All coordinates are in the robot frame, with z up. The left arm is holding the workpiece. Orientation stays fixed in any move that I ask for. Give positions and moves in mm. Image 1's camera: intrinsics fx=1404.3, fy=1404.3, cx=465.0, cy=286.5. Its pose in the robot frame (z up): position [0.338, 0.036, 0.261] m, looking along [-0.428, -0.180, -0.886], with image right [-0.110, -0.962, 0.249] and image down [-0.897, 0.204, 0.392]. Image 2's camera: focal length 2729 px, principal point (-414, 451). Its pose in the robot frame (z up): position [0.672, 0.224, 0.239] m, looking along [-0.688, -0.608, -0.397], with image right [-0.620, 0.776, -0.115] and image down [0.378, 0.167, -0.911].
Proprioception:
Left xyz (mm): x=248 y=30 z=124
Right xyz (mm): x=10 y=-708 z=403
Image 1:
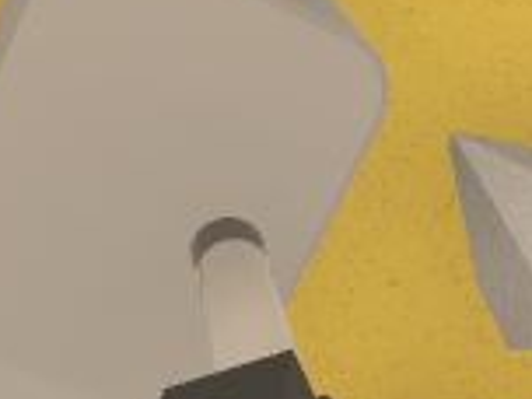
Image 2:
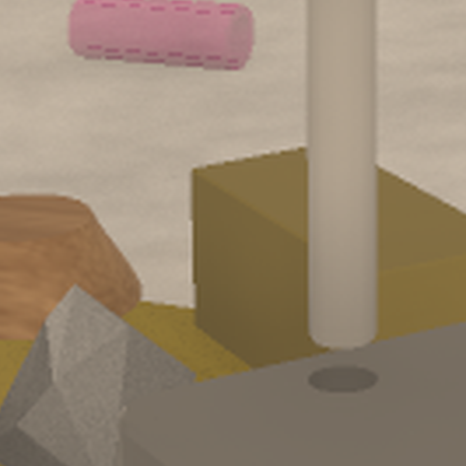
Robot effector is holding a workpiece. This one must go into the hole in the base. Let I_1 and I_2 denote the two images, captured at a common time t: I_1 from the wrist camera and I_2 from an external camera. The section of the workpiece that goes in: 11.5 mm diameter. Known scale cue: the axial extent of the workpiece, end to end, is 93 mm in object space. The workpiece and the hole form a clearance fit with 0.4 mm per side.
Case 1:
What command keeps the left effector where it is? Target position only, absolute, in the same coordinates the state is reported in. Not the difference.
x=248 y=30 z=124

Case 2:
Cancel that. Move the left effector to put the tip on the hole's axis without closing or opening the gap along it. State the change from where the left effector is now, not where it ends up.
x=0 y=0 z=0
